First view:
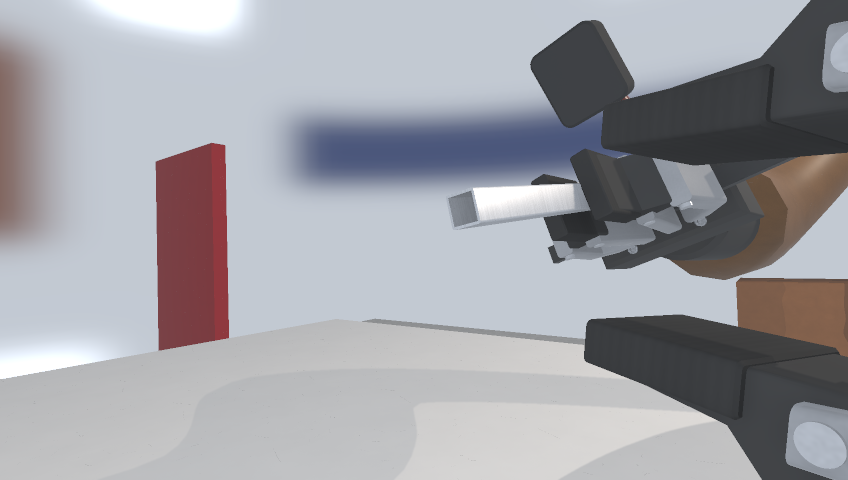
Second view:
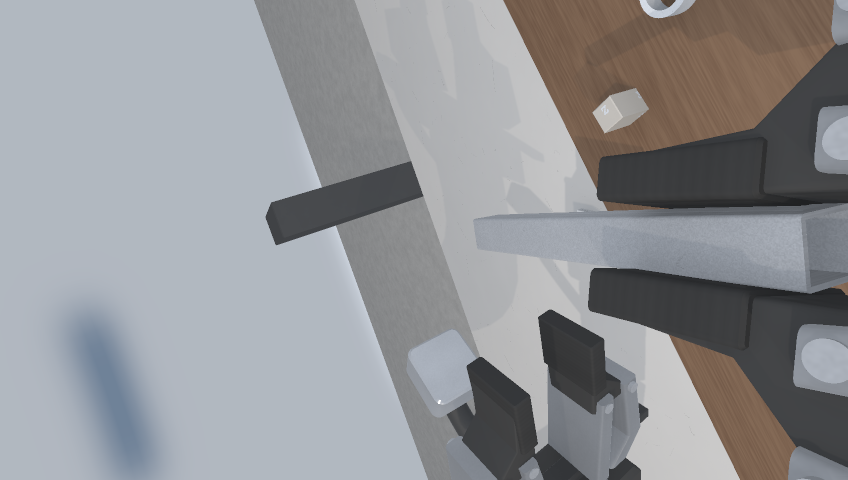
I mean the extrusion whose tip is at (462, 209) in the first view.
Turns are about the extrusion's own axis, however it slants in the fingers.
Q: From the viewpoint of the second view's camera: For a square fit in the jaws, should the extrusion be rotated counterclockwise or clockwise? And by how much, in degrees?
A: 13° clockwise

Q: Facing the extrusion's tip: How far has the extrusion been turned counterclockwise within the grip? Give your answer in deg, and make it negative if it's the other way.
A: -13

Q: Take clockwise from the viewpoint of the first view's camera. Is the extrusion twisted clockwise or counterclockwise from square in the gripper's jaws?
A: clockwise
